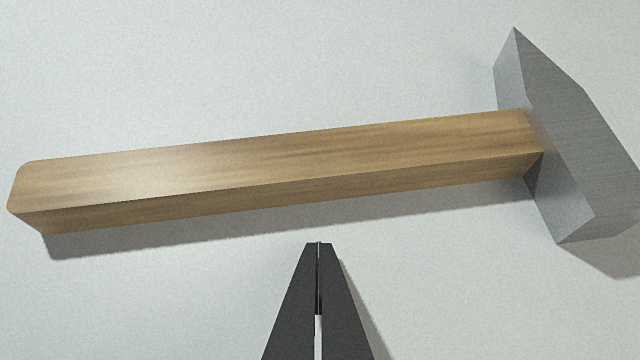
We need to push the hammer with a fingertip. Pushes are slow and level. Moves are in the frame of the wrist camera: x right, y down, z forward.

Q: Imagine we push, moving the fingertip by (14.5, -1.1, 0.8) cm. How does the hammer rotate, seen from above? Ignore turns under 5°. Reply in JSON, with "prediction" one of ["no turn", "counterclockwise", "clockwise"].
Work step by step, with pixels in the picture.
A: The push goes from (318, 248) to (625, 222).
In the picture, it goes mostly right.
The center of mass is at (525, 144). Projected to the push's height, it's at (517, 155).
The push's line passes below the center of mass.
Pushing right, below the center of mass, turns it counterclockwise.
Answer: {"prediction": "counterclockwise"}

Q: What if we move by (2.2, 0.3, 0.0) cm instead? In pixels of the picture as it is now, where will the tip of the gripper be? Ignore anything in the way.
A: (366, 256)

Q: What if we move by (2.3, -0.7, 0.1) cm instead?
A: (369, 232)
